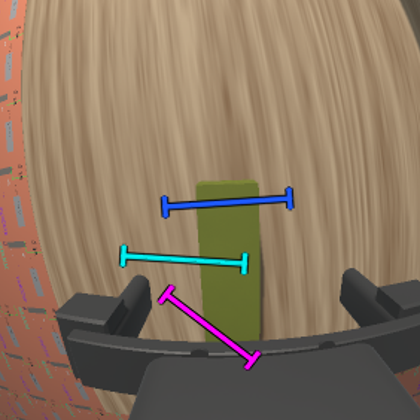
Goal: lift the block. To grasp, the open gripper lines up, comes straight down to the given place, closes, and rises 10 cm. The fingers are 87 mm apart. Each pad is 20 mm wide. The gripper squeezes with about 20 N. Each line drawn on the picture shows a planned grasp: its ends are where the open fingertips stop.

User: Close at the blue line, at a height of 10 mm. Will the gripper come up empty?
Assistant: No
